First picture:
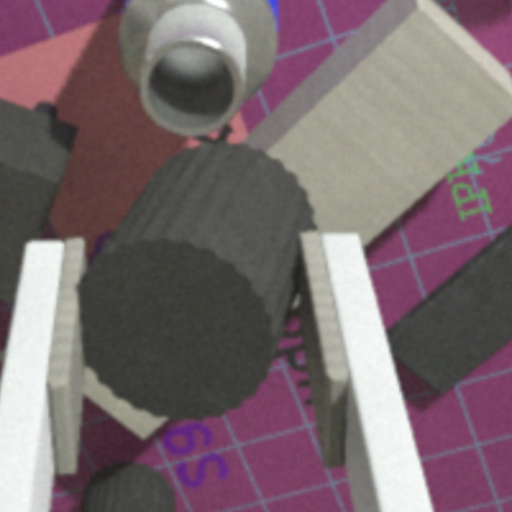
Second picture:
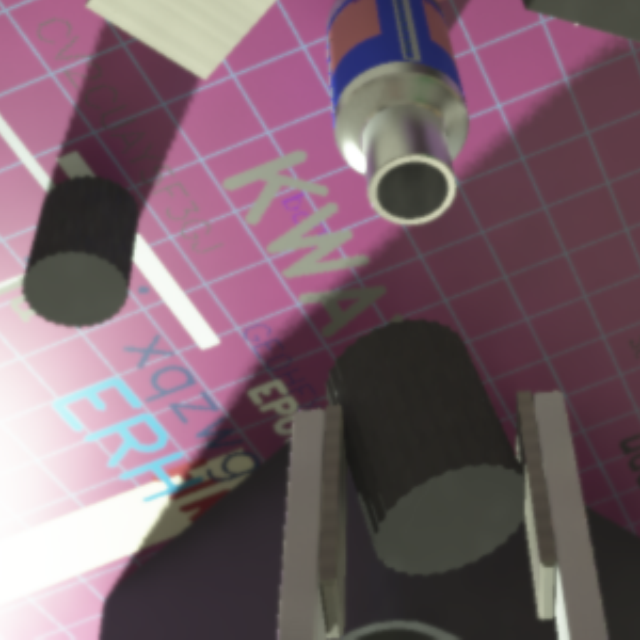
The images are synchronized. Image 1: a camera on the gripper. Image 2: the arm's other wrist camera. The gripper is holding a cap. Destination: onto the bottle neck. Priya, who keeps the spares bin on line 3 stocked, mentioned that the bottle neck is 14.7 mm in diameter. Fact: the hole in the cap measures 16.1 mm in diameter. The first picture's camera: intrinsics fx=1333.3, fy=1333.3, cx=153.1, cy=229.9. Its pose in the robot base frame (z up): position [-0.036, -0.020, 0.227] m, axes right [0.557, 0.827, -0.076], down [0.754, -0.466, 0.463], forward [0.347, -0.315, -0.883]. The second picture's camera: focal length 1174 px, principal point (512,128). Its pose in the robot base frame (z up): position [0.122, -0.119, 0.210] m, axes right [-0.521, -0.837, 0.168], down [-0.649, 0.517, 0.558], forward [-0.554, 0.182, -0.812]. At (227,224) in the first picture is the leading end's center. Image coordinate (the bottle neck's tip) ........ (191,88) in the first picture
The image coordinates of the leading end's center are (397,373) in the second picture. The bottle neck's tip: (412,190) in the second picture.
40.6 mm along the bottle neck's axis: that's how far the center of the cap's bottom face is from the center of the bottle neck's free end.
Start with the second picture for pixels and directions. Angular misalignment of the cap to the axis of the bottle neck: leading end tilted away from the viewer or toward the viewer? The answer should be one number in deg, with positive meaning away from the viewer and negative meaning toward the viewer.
-3
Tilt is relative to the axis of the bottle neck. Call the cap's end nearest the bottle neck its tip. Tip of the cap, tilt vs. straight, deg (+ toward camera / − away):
3°
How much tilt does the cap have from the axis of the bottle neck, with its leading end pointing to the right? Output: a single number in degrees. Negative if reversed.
-11
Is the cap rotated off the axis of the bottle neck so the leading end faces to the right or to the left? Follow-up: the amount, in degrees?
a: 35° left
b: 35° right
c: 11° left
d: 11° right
c
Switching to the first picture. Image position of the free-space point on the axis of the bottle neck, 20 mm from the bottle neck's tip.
(182,147)
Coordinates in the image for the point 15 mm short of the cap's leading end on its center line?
(196,285)
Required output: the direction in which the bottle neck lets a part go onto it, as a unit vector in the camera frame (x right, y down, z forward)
[0.08, -0.46, 0.88]
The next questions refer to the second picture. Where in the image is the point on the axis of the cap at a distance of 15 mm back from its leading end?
(430,457)
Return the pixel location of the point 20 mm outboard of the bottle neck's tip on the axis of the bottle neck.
(425,270)
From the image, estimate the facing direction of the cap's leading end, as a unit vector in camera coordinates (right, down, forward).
[-0.35, -0.56, 0.75]
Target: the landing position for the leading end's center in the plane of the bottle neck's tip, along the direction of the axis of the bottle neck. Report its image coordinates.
(375,193)
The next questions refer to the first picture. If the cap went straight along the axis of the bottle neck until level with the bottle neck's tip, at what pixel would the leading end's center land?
(235,89)
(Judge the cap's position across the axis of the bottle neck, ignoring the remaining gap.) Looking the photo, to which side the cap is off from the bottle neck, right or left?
Right
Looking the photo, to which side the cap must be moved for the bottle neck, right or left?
Left
